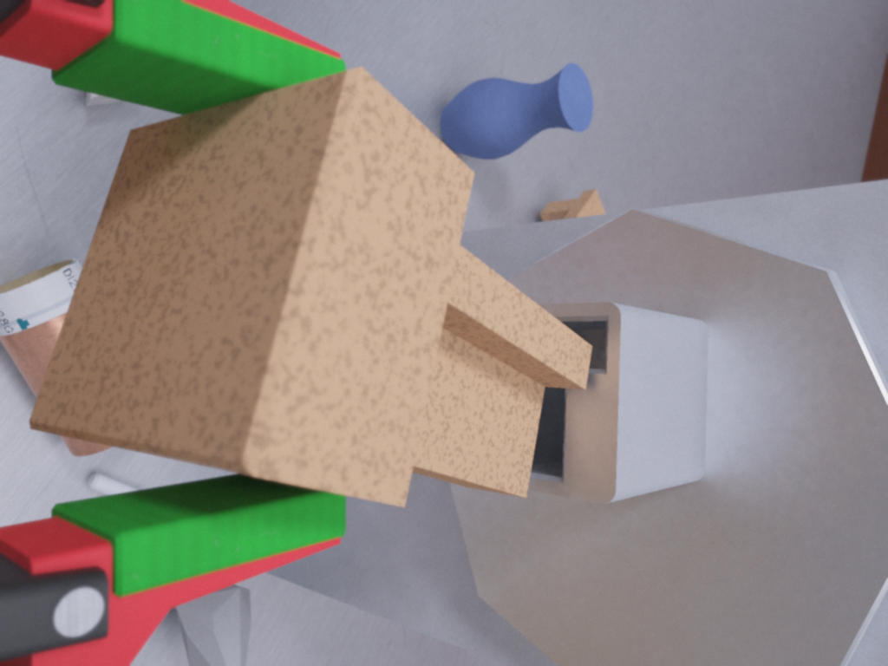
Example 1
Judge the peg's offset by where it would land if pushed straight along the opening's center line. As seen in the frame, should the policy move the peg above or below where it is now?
Above
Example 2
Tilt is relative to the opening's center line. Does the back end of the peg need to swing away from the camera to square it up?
Yes
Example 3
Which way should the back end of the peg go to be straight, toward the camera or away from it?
Away from the camera, by 7°.
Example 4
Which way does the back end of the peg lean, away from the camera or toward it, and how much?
Toward the camera, 7 degrees.
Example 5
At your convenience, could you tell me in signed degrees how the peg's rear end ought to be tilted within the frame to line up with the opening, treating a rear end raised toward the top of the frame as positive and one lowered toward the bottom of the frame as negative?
-14°
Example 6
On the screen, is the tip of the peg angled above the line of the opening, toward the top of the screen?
No
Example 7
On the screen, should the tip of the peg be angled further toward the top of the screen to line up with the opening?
Yes
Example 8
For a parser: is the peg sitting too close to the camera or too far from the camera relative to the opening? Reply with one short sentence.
It is too far from the camera.
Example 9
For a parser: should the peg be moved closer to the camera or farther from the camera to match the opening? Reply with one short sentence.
It should be moved closer to the camera.
